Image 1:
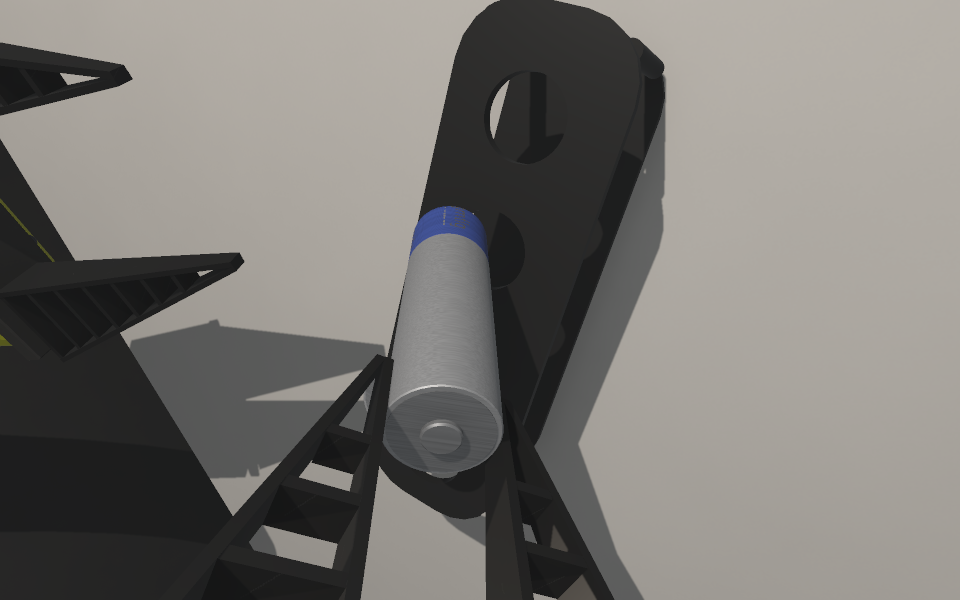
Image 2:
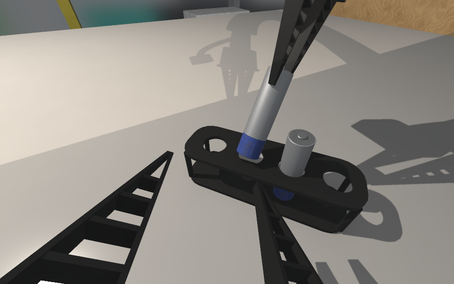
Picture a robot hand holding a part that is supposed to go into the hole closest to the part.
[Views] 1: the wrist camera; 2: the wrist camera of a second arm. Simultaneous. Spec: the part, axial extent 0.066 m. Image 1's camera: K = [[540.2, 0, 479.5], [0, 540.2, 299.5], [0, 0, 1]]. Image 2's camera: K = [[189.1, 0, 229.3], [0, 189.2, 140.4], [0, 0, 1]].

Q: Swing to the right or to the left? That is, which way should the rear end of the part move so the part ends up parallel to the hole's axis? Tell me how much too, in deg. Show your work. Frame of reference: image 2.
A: Tip at x=247, y=154
50 mm back along its center line: x=272, y=91
If it were straight, that would be at x=252, y=96
The difference has a component of 20.2 px to the right
At about 1.54 px/mm, that's 20.2 / 1.54 = 13.1 mm
Its rear end leans asin(13.1 / 50) = 15° that way, so its tip points to the left
Final answer: left, 15°

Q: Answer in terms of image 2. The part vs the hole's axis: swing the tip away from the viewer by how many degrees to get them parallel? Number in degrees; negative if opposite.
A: 28

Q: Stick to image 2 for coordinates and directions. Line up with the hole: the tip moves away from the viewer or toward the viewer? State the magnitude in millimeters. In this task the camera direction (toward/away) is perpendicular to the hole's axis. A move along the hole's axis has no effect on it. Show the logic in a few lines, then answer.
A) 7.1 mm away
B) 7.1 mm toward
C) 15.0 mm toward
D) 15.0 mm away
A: Image 2: tip at x=247, y=154, hole at x=251, y=154
Image 1: tip at x=449, y=239, hole at x=487, y=250
Let g be the gap along the axis, d the offset away from image 2's camera, and s the offset to the right in image 2
s ≈ -2.9 mm
In image 2 it looks -0.3 mm out along the axis: 0.7 g + 0.71 d + 0.01 s = -0.3
In image 1 it looks 7.7 mm out along the axis: 0.46 g - 0.8 d + 0.39 s = 7.7
Solving: g = 6.8 mm, d = -7.1 mm
Final answer: A

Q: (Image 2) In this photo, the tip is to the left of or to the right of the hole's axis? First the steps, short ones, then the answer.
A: Tip at x=247, y=154, hole at x=251, y=154
Gap along the axis ≈ 6.9 mm
Pushed straight in, it lands at x=246, y=160
Its miss has a component of 3.6 px to the left
Scale that way ≈ 1.23 px/mm
Offset = 3.6 / 1.23 = 2.9 mm
Final answer: left

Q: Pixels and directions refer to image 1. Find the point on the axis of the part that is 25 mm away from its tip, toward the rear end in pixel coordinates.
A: x=447, y=292

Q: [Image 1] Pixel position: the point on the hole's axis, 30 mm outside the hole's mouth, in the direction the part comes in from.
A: x=425, y=274

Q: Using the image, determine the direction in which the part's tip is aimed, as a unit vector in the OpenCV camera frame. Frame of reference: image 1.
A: [-0.03, -0.53, 0.85]

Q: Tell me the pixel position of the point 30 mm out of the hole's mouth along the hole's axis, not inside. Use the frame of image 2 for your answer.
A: x=254, y=125

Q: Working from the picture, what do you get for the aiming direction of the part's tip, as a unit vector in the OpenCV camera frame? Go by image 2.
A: [-0.33, 0.91, 0.26]

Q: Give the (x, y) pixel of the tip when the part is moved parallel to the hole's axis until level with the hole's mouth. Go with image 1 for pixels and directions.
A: x=462, y=235

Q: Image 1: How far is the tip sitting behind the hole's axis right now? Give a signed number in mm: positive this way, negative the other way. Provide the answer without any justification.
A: 5.4

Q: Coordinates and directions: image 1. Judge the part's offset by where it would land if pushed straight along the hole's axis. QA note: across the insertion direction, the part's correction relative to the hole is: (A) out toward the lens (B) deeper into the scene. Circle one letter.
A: A
